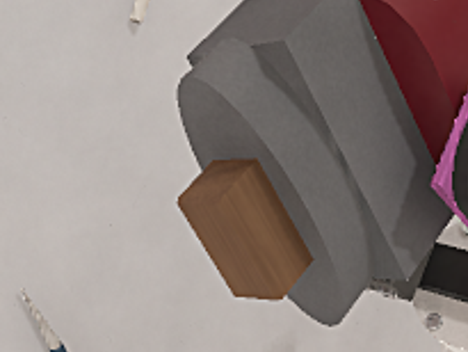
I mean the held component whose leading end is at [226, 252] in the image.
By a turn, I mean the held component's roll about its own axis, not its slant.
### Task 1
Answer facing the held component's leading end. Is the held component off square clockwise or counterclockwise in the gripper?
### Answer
Counterclockwise

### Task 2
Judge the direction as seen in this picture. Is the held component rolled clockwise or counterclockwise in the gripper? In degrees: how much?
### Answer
Counterclockwise, 16 degrees

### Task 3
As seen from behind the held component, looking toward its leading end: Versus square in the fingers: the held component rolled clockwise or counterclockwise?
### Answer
Clockwise
